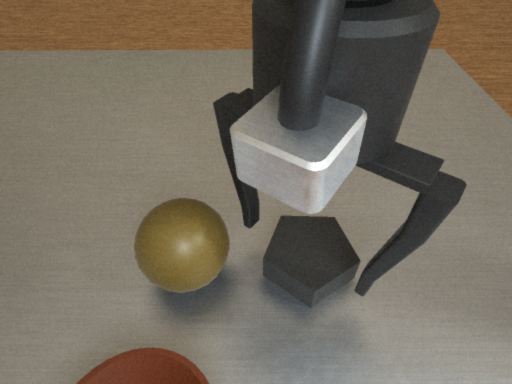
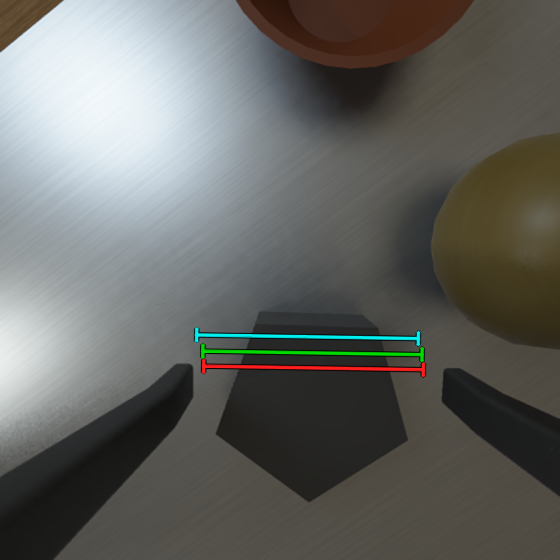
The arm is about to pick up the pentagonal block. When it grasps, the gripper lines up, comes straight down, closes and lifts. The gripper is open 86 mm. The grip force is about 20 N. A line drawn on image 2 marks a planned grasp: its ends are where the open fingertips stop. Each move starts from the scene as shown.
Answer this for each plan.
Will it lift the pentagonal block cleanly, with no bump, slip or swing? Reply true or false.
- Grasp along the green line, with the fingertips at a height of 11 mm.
true
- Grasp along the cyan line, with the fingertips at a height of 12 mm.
true
